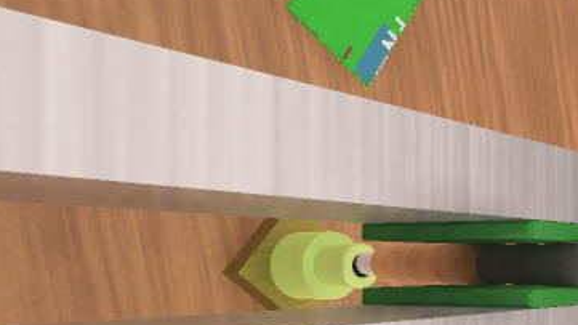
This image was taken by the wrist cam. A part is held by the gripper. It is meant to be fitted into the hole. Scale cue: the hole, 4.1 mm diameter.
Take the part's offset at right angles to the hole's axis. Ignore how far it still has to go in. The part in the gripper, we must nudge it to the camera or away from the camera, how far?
Away from the camera, 3.6 mm.
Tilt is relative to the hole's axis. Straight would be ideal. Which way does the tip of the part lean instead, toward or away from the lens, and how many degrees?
Away from the lens, 9°
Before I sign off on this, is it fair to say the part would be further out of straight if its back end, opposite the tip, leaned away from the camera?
No
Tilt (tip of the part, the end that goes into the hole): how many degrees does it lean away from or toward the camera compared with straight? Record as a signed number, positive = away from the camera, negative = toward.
9°
